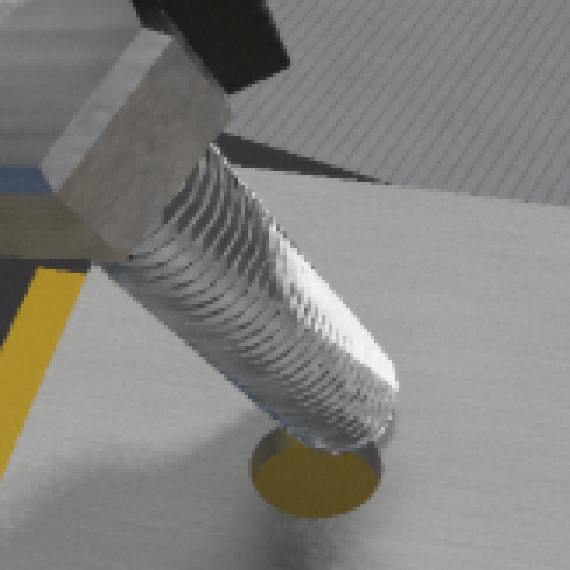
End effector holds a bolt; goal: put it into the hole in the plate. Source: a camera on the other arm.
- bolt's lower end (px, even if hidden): (339, 396)
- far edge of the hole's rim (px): (316, 417)
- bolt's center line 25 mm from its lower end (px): (295, 350)
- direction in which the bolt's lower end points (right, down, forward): [0.31, 0.35, 0.89]
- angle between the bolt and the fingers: 0°
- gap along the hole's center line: 7 mm
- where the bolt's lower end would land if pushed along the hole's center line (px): (338, 424)
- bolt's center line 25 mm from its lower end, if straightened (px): (341, 281)

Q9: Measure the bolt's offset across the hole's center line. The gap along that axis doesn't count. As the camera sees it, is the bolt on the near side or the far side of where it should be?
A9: the far side

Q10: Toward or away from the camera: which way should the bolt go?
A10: Toward the camera

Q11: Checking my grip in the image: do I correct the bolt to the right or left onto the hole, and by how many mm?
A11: Left, 4 mm

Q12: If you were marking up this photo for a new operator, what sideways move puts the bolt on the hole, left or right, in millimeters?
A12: Left, 4 mm

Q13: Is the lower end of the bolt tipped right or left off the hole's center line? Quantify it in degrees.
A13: 15° right

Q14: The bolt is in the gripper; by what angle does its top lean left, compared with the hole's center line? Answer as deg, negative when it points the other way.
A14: +15

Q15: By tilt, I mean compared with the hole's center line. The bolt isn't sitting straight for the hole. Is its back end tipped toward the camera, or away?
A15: Toward
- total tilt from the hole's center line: 31°
